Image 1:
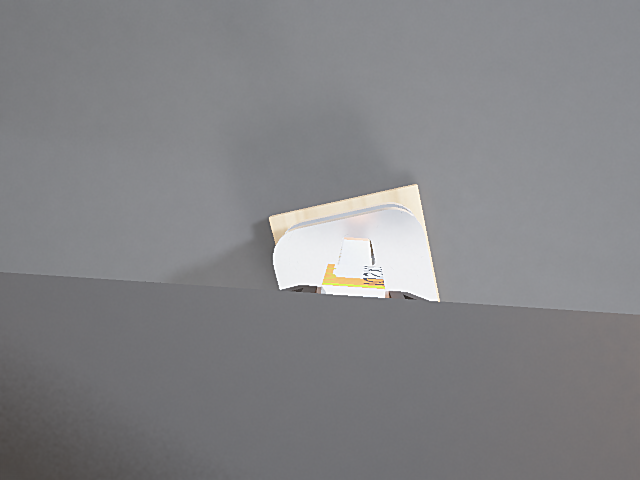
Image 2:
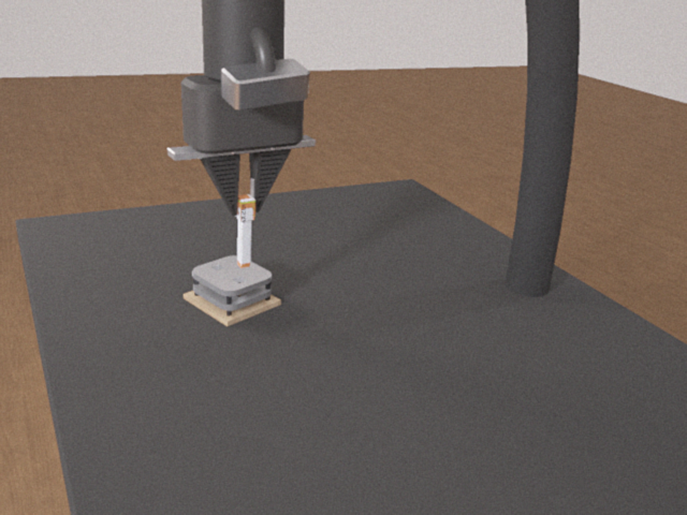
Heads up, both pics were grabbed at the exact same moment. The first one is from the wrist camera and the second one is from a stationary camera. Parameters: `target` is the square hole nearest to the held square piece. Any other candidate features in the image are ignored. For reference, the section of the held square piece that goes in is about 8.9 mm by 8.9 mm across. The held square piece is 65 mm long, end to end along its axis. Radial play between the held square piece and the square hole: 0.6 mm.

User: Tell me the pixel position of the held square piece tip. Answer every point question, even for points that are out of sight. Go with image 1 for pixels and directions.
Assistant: (355, 251)

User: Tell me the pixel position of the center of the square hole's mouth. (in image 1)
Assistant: (359, 254)

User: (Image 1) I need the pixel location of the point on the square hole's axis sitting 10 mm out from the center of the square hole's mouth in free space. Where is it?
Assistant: (359, 261)

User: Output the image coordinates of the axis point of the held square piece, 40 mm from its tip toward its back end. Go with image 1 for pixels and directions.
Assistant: (353, 284)

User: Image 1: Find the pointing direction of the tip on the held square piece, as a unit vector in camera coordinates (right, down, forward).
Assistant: [0.08, -0.18, 0.98]

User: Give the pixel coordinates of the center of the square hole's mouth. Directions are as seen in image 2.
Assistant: (239, 279)

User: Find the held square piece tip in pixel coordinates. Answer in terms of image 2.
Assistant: (243, 265)

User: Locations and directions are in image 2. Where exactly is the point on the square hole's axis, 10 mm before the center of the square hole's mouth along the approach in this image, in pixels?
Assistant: (239, 269)

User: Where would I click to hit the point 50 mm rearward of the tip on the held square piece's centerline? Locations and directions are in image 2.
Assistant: (245, 213)

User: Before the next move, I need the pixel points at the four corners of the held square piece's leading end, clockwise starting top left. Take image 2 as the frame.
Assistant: (237, 263), (246, 262), (250, 266), (241, 268)

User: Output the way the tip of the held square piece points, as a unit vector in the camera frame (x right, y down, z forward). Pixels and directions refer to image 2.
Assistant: [-0.08, 0.89, 0.44]

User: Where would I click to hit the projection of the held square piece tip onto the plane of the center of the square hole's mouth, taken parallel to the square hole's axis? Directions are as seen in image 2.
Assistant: (243, 281)

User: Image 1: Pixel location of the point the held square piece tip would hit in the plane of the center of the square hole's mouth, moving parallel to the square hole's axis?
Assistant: (355, 240)

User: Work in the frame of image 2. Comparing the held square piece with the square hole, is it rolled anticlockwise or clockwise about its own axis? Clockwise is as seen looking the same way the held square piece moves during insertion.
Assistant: Clockwise

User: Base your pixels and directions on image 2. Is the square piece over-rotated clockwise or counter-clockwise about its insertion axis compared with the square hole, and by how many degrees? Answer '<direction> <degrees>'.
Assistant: clockwise 16

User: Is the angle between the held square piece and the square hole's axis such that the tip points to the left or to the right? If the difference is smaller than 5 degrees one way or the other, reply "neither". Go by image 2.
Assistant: neither

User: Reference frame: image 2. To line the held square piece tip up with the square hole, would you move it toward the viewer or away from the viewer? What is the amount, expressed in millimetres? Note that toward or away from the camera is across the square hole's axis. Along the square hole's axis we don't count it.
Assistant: Away, 4 mm

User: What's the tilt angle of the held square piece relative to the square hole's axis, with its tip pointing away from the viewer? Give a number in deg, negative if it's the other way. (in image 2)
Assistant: 1
